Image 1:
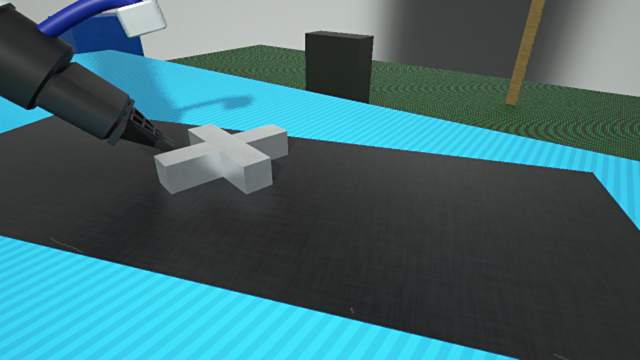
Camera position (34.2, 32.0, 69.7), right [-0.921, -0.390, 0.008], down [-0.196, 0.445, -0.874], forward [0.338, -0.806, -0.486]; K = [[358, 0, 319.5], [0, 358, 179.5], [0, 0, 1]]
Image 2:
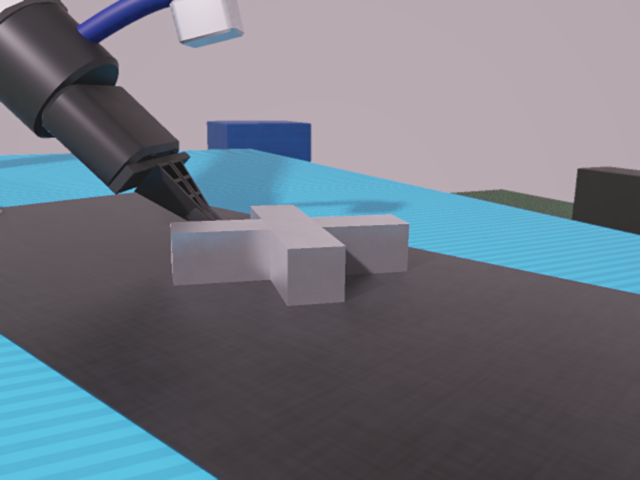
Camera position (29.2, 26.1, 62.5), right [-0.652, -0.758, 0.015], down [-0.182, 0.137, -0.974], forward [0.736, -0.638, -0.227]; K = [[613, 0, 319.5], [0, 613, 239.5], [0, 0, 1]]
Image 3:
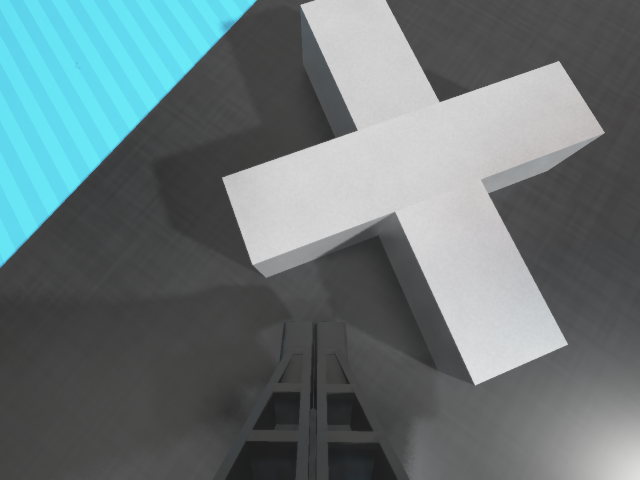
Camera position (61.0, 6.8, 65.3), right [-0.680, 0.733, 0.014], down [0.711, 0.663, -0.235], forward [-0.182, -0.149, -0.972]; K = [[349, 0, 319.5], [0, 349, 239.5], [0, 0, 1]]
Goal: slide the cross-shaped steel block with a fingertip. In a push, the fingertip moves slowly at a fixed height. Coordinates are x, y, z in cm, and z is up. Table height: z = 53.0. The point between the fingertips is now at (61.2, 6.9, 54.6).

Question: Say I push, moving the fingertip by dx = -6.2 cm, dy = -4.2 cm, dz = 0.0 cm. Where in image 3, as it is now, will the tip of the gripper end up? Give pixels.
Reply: (348, 111)

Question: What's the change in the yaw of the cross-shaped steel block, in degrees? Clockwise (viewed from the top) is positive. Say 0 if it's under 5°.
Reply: 36

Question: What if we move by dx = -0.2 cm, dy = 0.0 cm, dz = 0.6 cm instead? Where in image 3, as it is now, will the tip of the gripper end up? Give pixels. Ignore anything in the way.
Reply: (320, 325)

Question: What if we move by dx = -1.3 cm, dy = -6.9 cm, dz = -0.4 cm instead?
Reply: (192, 163)

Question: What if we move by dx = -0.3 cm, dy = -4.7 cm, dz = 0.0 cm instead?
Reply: (213, 220)

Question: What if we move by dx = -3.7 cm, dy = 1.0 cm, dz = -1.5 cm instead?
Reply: (405, 272)

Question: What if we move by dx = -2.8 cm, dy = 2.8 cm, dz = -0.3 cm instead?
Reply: (443, 325)
